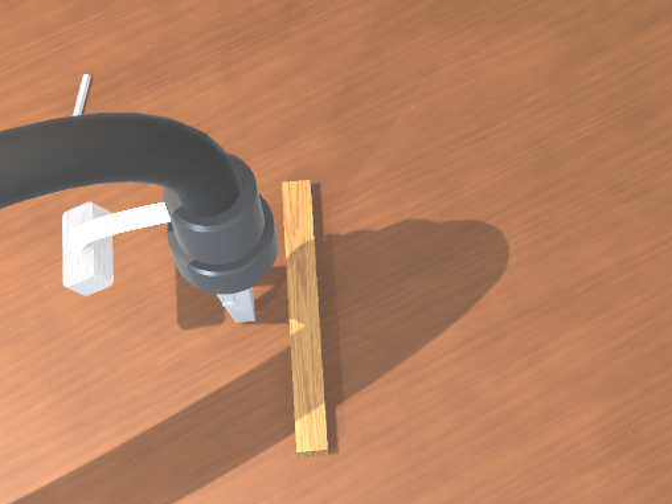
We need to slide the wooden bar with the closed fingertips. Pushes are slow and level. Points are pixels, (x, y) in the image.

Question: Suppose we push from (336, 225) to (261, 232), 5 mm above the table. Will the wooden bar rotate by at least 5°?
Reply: Yes.
